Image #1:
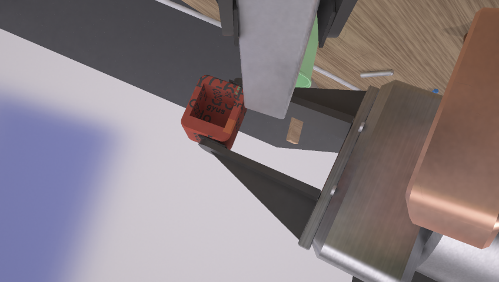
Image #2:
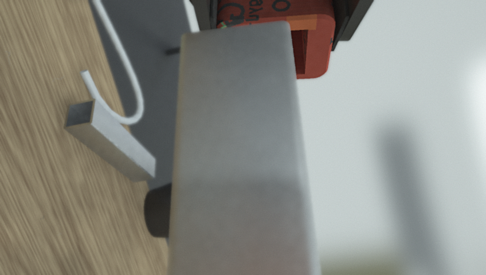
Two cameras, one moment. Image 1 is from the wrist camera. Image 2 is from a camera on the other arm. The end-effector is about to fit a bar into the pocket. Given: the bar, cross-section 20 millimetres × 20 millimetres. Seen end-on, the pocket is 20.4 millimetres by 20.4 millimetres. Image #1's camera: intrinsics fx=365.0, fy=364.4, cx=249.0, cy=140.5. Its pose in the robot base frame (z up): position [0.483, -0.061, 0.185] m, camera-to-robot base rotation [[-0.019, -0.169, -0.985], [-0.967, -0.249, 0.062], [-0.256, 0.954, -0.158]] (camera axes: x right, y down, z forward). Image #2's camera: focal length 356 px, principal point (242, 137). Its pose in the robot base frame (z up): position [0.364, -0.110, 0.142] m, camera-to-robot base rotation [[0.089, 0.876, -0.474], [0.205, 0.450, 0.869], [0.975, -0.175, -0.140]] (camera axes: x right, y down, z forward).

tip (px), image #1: (270, 94)
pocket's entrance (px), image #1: (213, 105)
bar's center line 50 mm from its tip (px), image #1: (276, 43)
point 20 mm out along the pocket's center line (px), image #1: (210, 90)
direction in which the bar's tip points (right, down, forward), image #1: [0.01, 0.23, 0.97]
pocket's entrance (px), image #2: (272, 55)
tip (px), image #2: (241, 62)
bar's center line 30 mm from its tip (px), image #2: (246, 205)
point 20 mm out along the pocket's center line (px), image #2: (274, 111)
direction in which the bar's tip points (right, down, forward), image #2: [-0.03, -0.89, 0.46]
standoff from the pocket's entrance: 25.4 mm
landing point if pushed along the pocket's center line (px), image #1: (267, 113)
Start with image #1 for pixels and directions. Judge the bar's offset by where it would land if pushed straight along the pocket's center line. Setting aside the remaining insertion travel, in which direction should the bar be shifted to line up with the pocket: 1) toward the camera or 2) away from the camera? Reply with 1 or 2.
2
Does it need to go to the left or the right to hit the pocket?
left
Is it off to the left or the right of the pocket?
right
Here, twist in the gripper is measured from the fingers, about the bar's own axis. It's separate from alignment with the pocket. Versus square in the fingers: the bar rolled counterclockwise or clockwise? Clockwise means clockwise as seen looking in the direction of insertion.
clockwise
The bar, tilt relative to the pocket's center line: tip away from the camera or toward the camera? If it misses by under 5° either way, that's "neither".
neither
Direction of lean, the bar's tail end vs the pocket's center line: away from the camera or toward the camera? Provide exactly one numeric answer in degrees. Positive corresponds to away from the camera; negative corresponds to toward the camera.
-2.6
